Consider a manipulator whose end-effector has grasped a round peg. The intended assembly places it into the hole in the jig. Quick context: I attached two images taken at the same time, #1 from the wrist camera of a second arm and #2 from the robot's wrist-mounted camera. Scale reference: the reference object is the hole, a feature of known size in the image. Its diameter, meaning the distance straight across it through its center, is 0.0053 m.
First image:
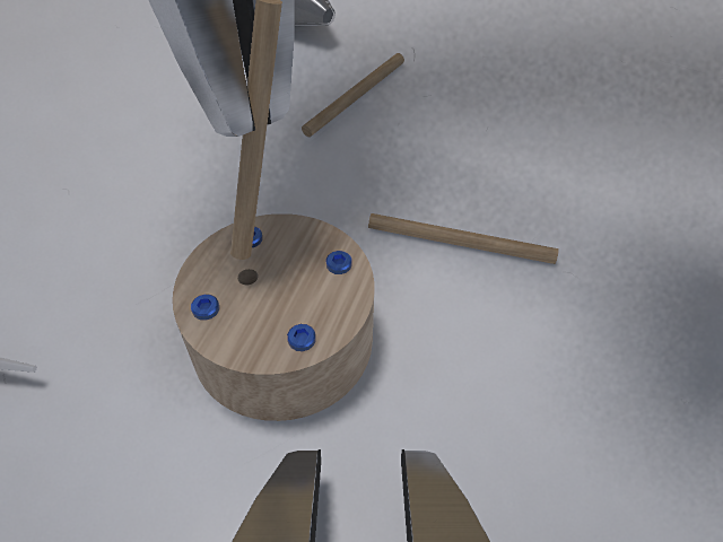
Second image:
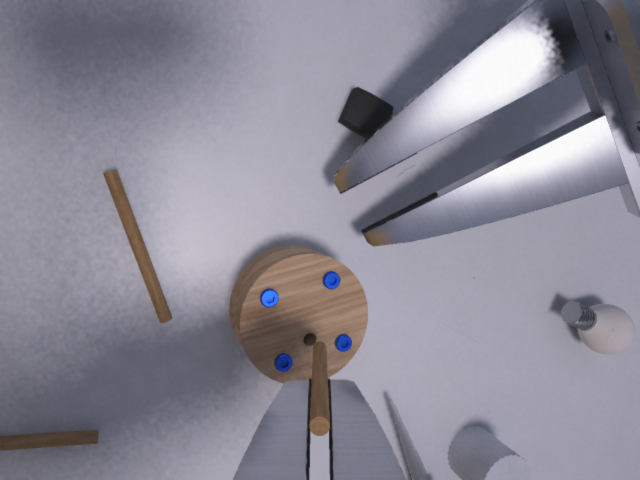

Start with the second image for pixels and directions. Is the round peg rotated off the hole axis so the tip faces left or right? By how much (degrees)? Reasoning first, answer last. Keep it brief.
Tip at (319, 347)
50 mm back along its center line: (319, 407)
If it were straight, that would be at (379, 407)
The difference has a component of 56.9 px left
At about 3.48 px/mm, that's 56.9 / 3.48 = 16.4 mm
Its back end leans asin(16.4 / 50) = 19° that way, so its tip points right
=> right, 19°

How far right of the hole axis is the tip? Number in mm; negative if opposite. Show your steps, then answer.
Tip at (319, 347), hole at (309, 339)
Gap along the axis ≈ 10.0 mm
Pushed straight in, it lands at (311, 339)
Its miss has a component of 1.5 px right
Scale that way ≈ 2.48 px/mm
Offset = 1.5 / 2.48 = 0.6 mm
=> +0.6
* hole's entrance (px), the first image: (247, 276)
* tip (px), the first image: (240, 253)
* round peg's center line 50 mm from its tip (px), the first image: (263, 53)
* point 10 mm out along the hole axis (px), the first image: (242, 252)
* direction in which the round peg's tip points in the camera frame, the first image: [-0.20, 0.80, 0.57]
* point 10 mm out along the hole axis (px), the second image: (318, 348)
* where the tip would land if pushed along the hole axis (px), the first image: (246, 278)

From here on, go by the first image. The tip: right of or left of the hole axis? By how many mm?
left, 0.5 mm

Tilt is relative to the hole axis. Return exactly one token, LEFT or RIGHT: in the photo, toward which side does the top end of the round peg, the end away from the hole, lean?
RIGHT

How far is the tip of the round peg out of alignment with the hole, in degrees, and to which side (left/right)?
15 degrees, left
